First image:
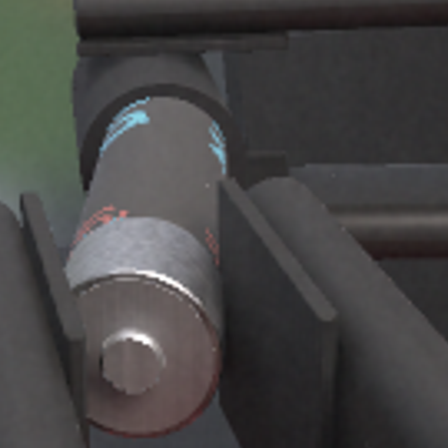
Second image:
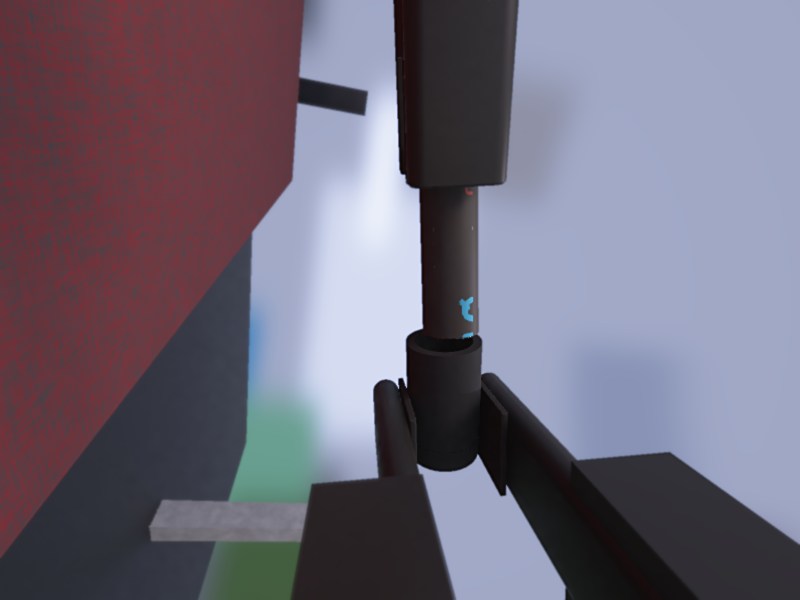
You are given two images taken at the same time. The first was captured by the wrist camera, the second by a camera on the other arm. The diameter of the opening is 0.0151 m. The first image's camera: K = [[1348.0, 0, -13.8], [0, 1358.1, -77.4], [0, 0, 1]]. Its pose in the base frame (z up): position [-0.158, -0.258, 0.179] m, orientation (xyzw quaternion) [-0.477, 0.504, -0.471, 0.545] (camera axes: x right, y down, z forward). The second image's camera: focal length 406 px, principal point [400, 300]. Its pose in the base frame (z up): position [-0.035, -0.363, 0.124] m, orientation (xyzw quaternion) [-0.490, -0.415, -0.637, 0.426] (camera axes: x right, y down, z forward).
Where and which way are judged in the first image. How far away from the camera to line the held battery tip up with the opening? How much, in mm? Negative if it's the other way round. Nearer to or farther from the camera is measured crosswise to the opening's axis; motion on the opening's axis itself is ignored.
+1.7
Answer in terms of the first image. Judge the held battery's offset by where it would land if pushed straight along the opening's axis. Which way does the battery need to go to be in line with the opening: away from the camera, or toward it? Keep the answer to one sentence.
It needs to go away from the camera.
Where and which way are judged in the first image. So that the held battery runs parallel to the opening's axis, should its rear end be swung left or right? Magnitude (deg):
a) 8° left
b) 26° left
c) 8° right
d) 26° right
c
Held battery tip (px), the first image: [164, 156]
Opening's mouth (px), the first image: [163, 165]
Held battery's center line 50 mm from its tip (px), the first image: [132, 357]
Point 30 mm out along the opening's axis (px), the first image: [194, 268]
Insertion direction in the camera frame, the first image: [0.03, -0.15, 0.99]
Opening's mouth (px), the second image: [443, 339]
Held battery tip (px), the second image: [450, 332]
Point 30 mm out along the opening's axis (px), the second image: [444, 221]
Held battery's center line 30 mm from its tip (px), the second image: [448, 213]
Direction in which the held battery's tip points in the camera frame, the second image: [0.03, 0.99, 0.15]
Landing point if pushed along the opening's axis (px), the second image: [450, 339]
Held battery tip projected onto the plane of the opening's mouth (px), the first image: [162, 151]
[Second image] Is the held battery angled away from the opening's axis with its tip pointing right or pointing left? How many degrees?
Right, 2°
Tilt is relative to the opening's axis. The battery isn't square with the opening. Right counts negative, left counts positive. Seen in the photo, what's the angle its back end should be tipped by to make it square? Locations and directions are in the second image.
-2°
